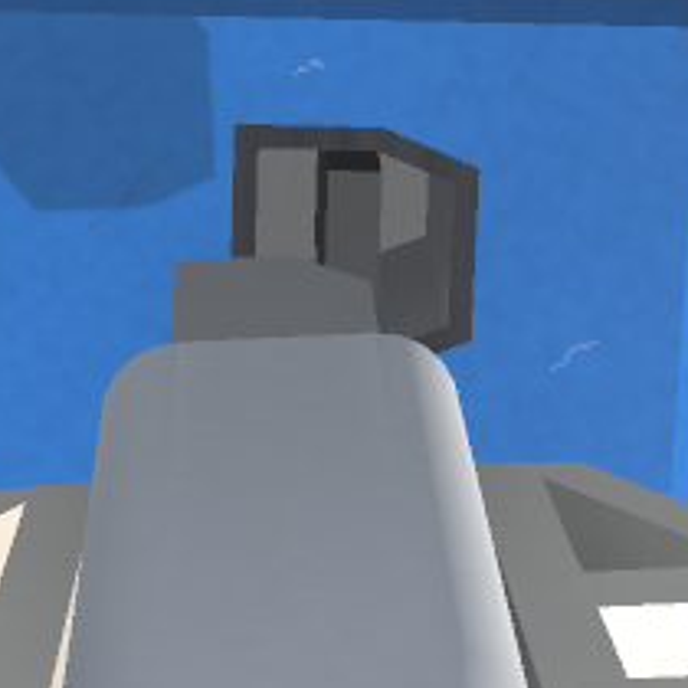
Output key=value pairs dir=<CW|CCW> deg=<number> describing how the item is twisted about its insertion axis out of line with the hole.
dir=CCW deg=4
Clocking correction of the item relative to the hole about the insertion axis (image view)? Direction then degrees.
CW 4 deg
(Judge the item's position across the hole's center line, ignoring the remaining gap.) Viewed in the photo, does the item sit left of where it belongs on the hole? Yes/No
Yes
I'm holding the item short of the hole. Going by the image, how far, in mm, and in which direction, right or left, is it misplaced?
3.4 mm, left
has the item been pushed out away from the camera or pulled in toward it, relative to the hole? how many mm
pushed out away from the camera, 1.9 mm
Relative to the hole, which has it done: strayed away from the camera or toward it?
away
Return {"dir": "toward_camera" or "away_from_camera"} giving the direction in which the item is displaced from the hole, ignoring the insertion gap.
{"dir": "away_from_camera"}
